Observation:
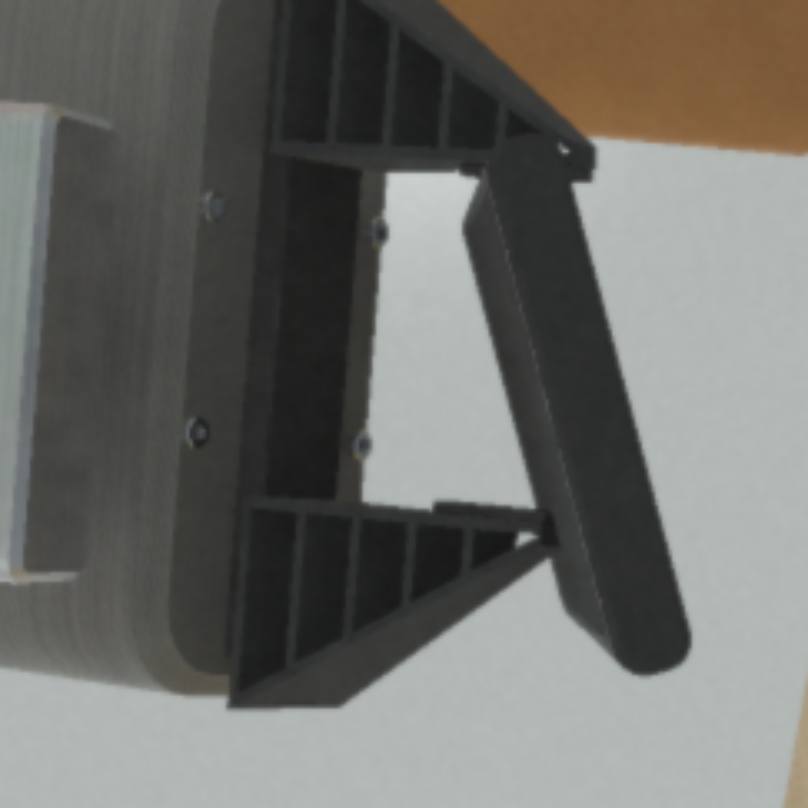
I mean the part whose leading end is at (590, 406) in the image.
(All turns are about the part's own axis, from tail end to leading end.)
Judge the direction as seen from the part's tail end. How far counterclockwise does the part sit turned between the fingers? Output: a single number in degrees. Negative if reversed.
-20
